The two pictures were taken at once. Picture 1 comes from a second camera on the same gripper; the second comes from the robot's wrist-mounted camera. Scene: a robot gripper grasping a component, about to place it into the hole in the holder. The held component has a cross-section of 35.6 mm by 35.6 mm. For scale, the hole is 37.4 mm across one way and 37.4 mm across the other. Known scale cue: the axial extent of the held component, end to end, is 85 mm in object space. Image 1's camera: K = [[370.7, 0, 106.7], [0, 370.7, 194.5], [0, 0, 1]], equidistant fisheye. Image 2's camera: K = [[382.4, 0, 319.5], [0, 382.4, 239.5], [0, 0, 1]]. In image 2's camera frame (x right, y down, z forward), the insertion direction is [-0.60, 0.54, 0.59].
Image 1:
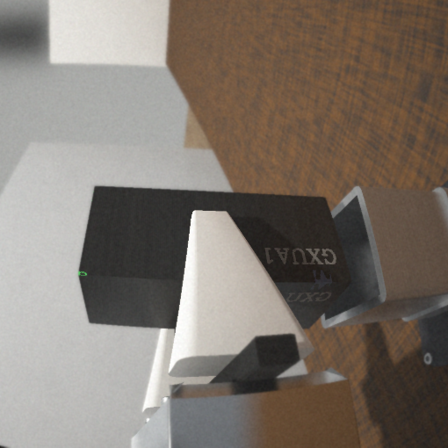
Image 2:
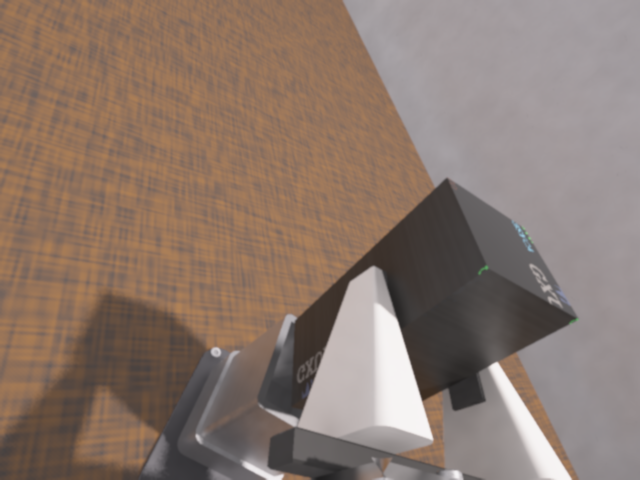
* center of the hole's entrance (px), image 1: (342, 261)
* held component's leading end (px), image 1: (319, 265)
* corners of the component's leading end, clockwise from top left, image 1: (325, 197), (352, 281), (309, 328), (295, 253)
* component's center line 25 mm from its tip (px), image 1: (258, 264)
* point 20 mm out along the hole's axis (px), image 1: (299, 263)
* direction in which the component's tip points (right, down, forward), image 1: [0.99, 0.05, -0.11]
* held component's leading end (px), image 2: (331, 372)
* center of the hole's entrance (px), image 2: (315, 379)
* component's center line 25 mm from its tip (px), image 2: (371, 343)
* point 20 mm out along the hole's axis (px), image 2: (346, 362)
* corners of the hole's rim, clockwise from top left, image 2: (291, 321), (354, 363), (342, 444), (264, 399)
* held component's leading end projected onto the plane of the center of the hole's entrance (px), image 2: (314, 381)
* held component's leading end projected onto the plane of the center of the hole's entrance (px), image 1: (342, 264)
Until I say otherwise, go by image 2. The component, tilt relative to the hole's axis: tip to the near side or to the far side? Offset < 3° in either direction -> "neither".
neither
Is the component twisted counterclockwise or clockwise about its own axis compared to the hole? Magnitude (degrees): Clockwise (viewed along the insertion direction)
13° counterclockwise
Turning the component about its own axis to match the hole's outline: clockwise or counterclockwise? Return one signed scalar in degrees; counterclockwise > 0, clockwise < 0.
-13
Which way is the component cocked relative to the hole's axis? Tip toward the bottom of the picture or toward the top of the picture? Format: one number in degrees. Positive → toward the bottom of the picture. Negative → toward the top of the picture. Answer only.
5
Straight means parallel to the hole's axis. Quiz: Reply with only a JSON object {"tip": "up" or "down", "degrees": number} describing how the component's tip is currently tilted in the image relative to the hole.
{"tip": "down", "degrees": 5}
